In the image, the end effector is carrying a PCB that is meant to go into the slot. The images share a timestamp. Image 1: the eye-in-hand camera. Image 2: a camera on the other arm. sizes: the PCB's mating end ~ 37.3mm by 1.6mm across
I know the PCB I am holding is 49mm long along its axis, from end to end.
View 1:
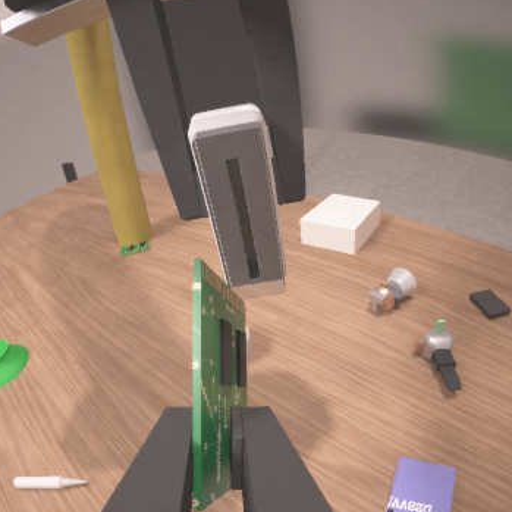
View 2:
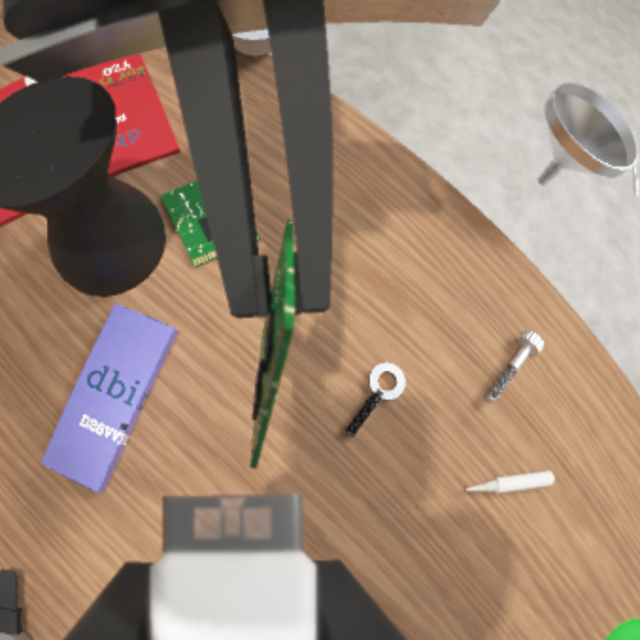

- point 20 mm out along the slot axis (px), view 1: (250, 268)

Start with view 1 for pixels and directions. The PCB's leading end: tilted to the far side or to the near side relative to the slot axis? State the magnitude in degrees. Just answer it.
33.7° to the near side

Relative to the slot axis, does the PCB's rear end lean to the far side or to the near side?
far side

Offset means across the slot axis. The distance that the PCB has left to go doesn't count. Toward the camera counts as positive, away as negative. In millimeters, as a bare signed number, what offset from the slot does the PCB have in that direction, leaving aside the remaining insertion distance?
-6
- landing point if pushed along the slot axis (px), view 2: (271, 504)

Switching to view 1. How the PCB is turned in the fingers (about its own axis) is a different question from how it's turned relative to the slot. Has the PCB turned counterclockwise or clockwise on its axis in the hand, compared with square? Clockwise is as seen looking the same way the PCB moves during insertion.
counterclockwise
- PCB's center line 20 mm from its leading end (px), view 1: (225, 366)
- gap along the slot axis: 18 mm

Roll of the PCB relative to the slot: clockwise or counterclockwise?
counterclockwise
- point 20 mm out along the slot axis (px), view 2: (231, 392)
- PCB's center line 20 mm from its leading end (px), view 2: (272, 346)
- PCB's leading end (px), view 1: (224, 284)

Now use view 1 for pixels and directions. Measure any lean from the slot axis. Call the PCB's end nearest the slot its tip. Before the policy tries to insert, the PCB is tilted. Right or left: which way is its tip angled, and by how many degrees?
Right, 2.0 degrees

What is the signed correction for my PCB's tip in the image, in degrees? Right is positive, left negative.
-2.0°
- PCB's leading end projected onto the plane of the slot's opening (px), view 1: (223, 244)
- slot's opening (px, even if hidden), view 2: (232, 503)
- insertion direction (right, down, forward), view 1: [0.02, -0.70, 0.71]
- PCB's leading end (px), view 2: (269, 408)
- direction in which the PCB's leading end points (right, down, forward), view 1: [0.00, -0.98, 0.20]
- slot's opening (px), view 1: (245, 225)
